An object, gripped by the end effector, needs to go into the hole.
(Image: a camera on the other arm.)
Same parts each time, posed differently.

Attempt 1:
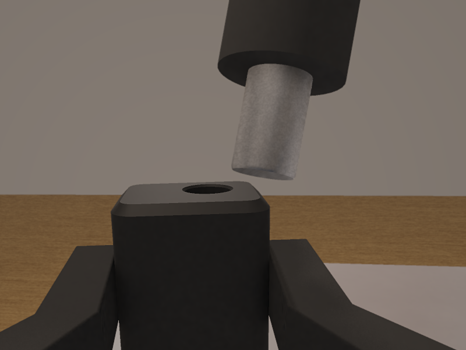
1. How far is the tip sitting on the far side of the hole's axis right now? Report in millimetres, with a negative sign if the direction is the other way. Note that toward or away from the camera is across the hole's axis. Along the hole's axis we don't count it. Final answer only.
-30.1
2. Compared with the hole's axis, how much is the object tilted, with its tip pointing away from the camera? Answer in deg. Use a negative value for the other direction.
-16
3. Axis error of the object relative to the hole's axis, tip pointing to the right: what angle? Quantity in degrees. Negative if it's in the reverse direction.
-11
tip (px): [262, 174]
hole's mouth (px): [207, 188]

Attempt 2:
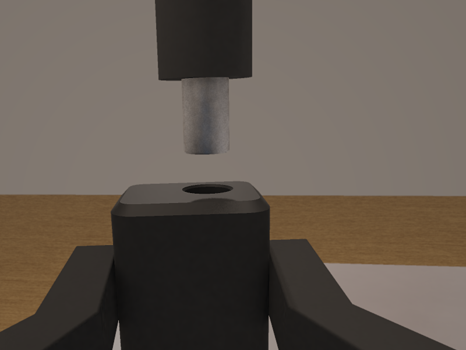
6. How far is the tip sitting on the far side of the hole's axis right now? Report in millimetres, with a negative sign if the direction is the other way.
0.0
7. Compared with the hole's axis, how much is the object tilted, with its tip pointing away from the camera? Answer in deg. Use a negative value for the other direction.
0
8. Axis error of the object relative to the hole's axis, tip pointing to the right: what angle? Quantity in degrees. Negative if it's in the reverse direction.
0
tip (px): [206, 151]
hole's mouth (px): [207, 188]

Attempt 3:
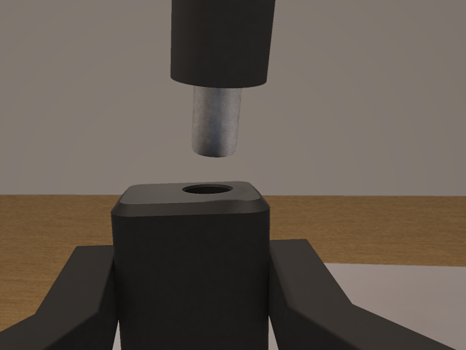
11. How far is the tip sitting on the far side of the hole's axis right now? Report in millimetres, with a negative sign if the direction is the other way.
+0.7
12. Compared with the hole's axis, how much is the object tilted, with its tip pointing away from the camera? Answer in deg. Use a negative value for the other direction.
+13
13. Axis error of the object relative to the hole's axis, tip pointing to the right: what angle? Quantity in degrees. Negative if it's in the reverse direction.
-4
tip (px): [213, 149]
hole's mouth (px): [207, 188]

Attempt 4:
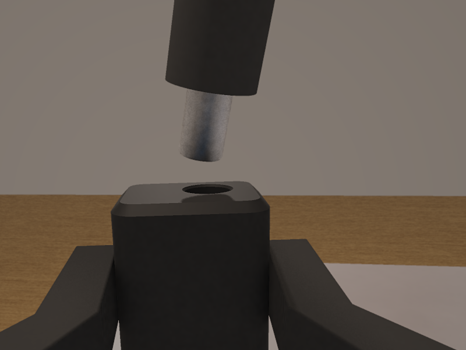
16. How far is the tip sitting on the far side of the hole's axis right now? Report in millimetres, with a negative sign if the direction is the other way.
+3.4
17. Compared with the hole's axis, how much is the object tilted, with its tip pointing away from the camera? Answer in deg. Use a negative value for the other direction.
+10
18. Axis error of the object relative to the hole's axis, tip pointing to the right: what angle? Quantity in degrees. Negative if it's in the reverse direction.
-10
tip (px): [200, 154]
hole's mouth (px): [207, 188]

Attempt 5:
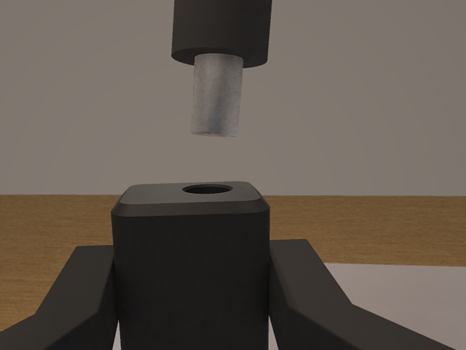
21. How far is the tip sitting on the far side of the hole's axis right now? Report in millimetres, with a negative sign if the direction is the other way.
-3.7
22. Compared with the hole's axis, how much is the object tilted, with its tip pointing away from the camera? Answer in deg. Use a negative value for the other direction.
-7
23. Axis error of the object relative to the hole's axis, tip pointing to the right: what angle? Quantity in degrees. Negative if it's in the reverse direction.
-5
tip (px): [213, 135]
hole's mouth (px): [207, 188]

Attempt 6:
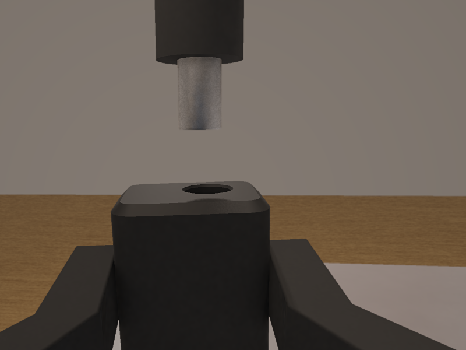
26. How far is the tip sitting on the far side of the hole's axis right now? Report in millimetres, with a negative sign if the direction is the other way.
+7.1
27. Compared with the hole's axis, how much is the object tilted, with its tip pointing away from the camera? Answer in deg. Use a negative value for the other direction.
-3
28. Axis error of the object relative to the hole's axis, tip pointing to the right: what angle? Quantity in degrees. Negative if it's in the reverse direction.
-1
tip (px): [199, 129]
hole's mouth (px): [207, 188]

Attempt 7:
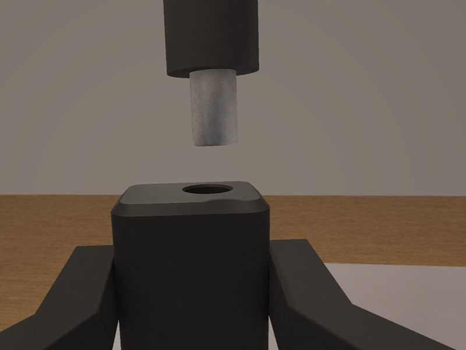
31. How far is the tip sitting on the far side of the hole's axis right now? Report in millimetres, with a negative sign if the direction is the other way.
+0.7
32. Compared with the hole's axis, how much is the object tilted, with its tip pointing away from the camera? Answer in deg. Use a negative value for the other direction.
-4
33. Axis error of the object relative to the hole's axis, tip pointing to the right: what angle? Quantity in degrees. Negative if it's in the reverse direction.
+1
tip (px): [215, 145]
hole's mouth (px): [207, 188]

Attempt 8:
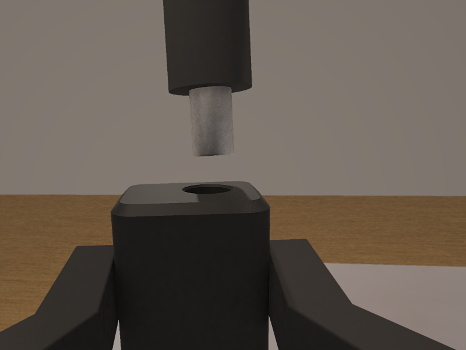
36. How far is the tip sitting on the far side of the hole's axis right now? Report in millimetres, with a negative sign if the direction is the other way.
+9.6
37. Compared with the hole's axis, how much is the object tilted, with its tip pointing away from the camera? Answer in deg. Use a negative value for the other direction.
-7
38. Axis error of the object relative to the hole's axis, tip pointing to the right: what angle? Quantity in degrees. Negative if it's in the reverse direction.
+2
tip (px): [213, 155]
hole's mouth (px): [207, 188]
